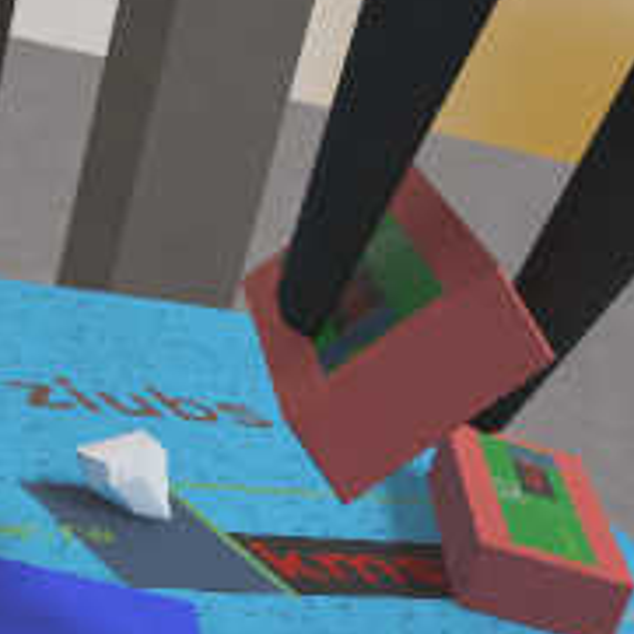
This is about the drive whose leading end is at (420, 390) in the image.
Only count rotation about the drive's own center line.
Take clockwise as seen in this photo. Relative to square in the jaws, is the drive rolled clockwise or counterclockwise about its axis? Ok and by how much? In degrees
clockwise, 27.0°

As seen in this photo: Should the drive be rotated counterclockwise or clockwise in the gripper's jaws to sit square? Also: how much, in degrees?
counterclockwise, 27.0°
